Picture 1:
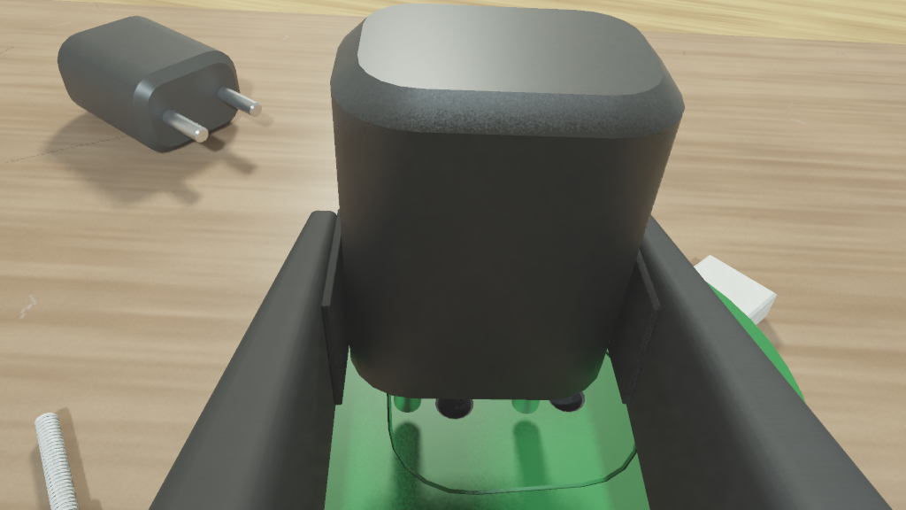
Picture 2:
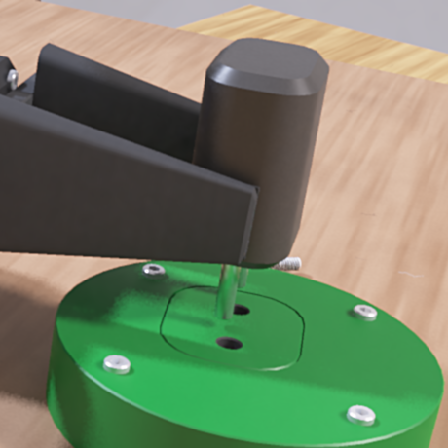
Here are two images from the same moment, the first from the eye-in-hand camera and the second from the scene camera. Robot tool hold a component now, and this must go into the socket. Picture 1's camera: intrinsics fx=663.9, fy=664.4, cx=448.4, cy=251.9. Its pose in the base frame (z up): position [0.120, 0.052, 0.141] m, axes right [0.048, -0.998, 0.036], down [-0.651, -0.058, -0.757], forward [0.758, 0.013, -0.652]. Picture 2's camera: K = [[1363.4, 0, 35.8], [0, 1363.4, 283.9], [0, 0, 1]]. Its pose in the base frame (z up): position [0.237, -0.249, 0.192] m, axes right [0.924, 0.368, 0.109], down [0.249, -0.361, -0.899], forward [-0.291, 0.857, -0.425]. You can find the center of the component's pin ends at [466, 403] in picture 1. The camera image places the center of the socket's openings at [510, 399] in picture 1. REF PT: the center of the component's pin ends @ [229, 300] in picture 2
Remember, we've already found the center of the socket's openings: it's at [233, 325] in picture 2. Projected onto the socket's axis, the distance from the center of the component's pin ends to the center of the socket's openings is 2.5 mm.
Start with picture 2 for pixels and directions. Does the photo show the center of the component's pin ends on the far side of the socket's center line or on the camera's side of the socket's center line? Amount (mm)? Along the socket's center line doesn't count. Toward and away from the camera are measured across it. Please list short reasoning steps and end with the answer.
Picture 2: lower end at [229, 300], socket at [233, 325]
Picture 1: lower end at [466, 403], socket at [510, 399]
Let g be the gap along the axis, d the offset away from picture 2's camera, and s the offset to the right in picture 2
s ≈ -1.9 mm
In picture 2 it looks 5.7 mm out along the axis: 0.9 g + 0.43 d = 5.7
In picture 1 it looks -6.9 mm across the axis (right is positive): -0.95 d - 0.31 s = -6.9
Solving: g = 2.6 mm, d = 7.9 mm
Answer: 7.9 mm to the far side
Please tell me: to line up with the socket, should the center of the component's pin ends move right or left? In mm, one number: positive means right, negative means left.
+1.9
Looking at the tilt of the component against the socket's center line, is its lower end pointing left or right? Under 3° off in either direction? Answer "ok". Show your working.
Lower end at [229, 300]
50 mm back along its center line: [263, 103]
If it were straight, that would be at [267, 103]
The difference has a component of 4.0 px left
At about 4.47 px/mm, that's 4.0 / 4.47 = 0.9 mm
Its upper end leans asin(0.9 / 50) = 1° that way, so its lower end points right
Answer: ok
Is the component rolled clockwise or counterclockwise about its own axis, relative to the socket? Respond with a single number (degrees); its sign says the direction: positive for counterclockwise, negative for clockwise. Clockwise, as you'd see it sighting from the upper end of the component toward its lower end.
-4
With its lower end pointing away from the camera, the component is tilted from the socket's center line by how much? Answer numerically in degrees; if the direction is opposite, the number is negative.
+1
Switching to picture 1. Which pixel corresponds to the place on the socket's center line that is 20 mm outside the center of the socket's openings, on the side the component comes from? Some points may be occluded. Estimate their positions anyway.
[523, 317]
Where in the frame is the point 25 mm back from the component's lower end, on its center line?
[478, 294]
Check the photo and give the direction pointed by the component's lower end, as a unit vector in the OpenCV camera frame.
[-0.05, 0.75, 0.66]
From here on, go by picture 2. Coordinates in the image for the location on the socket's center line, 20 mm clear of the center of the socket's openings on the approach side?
[248, 249]
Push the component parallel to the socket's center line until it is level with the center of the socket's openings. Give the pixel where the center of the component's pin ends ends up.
[228, 310]
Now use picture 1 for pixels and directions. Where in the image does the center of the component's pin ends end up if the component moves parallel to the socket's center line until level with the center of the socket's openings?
[465, 413]
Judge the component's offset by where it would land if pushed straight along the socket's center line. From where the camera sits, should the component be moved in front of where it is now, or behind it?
behind
